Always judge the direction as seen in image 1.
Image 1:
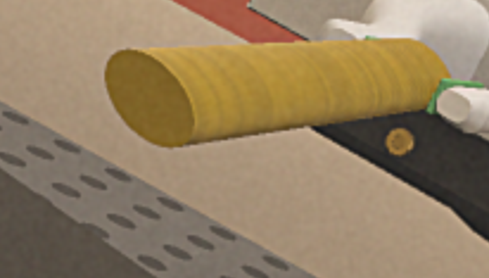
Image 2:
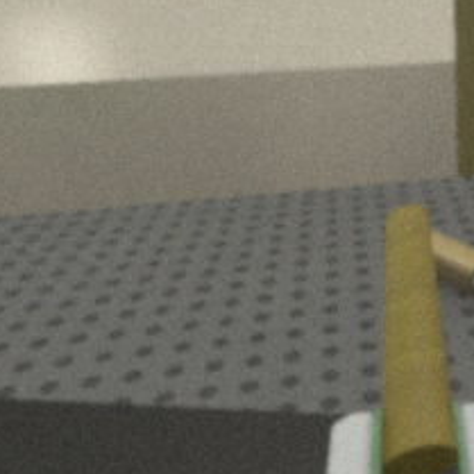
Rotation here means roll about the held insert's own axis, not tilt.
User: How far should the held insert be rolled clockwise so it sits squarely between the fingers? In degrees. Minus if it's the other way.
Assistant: -18
